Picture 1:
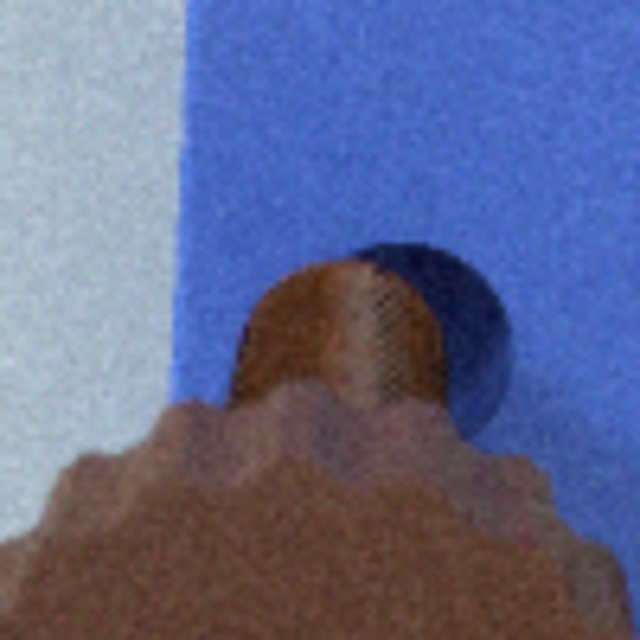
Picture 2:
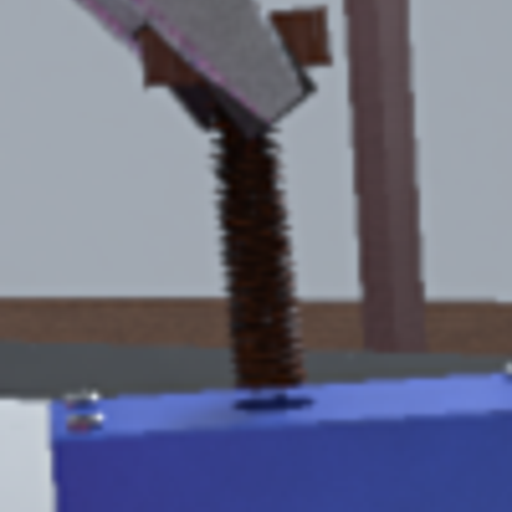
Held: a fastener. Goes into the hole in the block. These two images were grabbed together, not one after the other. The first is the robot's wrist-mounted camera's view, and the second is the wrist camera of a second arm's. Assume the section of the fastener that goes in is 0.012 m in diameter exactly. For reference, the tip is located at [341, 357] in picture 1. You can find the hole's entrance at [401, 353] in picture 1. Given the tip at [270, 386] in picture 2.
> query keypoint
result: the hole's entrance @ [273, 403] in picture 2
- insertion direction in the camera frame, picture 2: [0.09, 0.99, 0.10]
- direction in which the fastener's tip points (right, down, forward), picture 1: [0.00, -0.11, 0.99]
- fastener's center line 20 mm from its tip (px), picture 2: [257, 261]
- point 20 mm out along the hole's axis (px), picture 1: [402, 458]
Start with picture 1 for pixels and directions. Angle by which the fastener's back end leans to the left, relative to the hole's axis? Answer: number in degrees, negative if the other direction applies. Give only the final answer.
1
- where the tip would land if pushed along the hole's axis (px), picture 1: [342, 347]
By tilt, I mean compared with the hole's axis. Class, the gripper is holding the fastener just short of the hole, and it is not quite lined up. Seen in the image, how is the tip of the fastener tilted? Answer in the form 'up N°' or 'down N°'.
up 2°
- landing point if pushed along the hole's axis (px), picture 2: [271, 399]
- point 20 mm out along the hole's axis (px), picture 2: [265, 277]
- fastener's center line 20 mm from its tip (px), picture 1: [329, 480]
